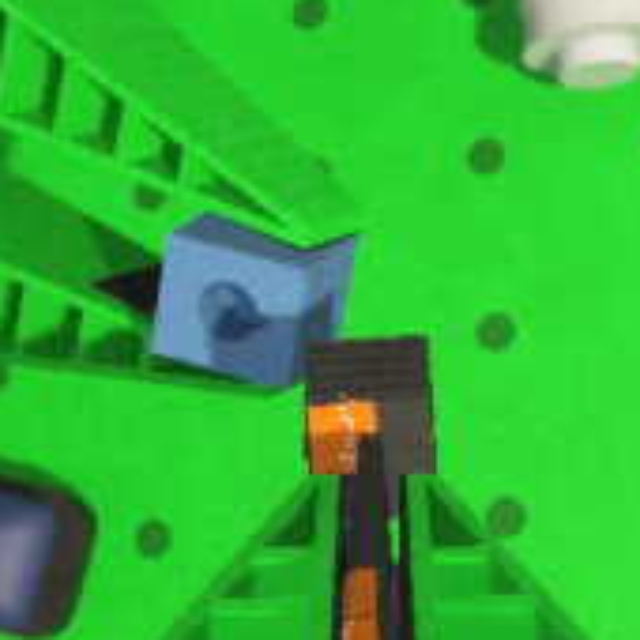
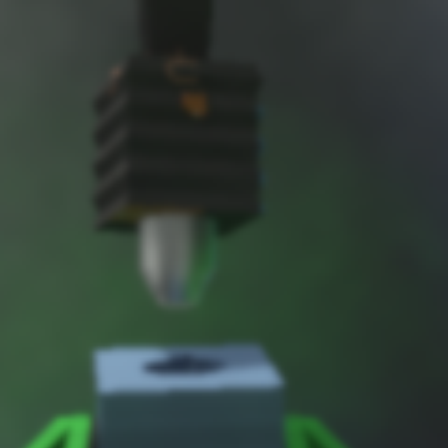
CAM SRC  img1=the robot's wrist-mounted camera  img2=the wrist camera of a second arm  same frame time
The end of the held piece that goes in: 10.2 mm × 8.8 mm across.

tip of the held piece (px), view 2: (177, 305)
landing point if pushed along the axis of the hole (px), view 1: (378, 360)
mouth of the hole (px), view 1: (227, 312)
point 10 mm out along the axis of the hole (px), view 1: (198, 333)
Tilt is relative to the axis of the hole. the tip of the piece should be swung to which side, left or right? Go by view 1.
right
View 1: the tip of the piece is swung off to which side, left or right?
left
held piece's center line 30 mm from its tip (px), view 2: (175, 58)
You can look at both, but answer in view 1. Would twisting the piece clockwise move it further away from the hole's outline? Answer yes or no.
No
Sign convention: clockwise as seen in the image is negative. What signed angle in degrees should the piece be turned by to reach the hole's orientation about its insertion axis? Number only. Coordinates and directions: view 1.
-13.5
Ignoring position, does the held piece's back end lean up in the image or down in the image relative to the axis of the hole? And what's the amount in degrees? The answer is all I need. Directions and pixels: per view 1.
down, 4.9°
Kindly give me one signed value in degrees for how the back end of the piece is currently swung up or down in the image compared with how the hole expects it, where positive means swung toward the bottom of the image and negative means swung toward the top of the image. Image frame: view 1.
+4.9°
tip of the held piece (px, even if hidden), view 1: (372, 367)
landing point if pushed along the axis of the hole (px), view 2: (178, 327)
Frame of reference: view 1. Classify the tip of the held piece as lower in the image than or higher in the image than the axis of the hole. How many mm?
lower, 5.1 mm
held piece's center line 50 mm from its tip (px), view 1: (372, 558)
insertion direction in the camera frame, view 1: [0.27, -0.25, 0.93]
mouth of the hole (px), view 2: (184, 366)
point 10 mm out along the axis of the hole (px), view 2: (182, 270)
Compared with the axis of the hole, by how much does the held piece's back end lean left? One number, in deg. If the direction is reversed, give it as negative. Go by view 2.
-0.5
